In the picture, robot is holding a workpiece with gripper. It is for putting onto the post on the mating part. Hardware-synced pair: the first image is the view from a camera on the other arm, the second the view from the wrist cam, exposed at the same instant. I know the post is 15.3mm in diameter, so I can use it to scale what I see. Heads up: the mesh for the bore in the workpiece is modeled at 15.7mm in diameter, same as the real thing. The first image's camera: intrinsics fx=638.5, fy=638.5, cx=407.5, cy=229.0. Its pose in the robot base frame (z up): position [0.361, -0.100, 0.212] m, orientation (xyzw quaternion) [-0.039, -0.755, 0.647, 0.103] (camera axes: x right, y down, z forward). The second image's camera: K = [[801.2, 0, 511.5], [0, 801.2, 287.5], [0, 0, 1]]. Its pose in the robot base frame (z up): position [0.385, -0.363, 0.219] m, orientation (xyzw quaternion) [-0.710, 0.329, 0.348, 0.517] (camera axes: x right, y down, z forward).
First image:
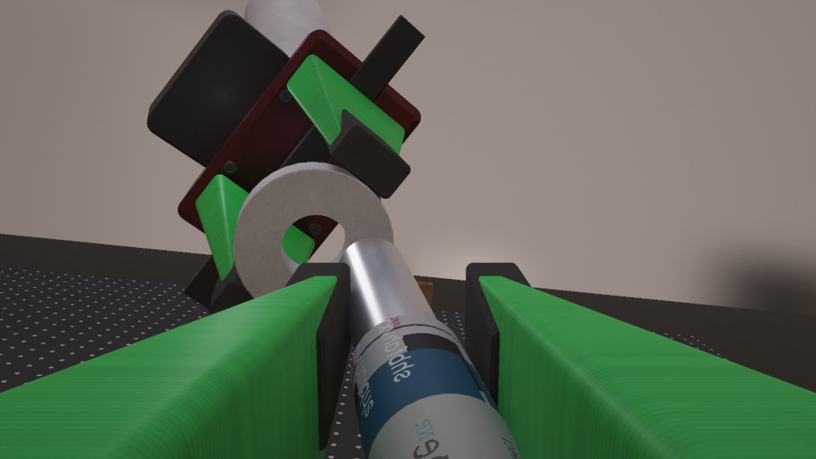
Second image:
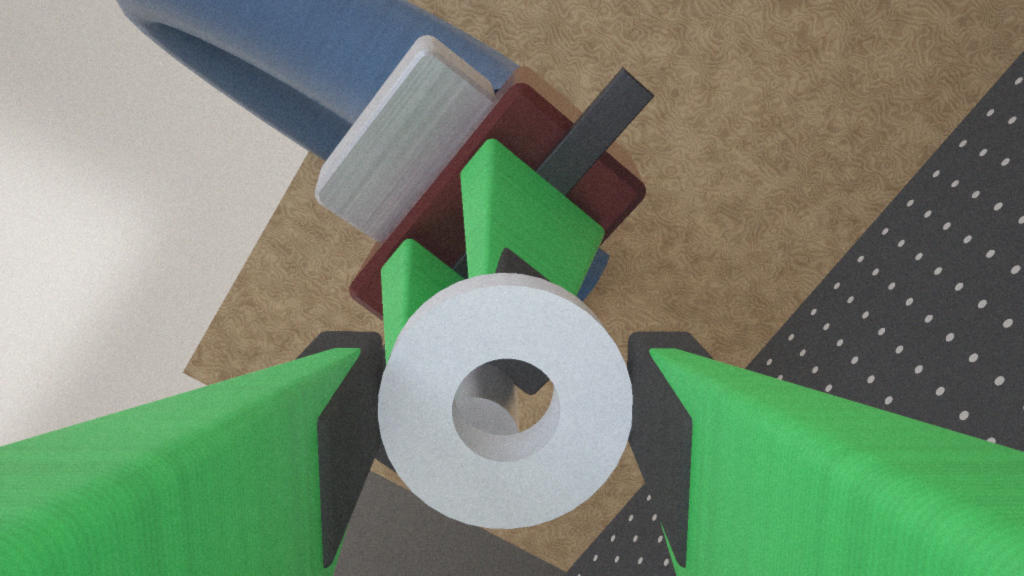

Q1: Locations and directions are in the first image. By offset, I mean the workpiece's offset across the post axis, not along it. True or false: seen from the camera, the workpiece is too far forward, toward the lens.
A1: True

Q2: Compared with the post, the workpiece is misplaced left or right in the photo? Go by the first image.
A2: Left

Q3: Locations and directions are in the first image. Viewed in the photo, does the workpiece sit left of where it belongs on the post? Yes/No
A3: Yes

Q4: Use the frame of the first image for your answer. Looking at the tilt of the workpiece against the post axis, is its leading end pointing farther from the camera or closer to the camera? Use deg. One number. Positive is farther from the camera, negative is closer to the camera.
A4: -1

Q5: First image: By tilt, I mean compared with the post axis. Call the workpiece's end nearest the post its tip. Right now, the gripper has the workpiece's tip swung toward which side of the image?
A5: Right

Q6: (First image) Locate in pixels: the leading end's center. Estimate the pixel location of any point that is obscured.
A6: (315, 248)

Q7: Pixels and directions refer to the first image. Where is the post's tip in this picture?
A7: (371, 270)

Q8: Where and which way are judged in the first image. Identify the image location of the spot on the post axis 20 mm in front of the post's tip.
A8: (361, 243)

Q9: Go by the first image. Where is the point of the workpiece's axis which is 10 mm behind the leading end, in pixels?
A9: (313, 237)

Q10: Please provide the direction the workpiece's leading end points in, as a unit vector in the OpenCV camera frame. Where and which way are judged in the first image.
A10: [0.20, 0.24, -0.95]

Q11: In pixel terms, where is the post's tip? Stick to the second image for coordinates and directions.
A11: (474, 440)

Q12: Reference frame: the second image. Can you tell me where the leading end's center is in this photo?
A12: (503, 388)

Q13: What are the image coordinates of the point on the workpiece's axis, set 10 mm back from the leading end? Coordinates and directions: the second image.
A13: (506, 409)

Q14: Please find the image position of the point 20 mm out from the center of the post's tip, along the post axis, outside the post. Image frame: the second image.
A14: (469, 493)

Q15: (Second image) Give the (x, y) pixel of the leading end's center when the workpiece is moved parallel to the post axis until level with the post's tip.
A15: (503, 374)

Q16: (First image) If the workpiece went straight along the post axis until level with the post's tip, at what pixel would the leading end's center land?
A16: (317, 257)

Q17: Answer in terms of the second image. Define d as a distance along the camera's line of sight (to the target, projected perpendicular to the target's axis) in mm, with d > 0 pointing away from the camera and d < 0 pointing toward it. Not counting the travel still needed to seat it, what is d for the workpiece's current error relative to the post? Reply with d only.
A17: -11.8

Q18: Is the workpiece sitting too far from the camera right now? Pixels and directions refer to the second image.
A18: No
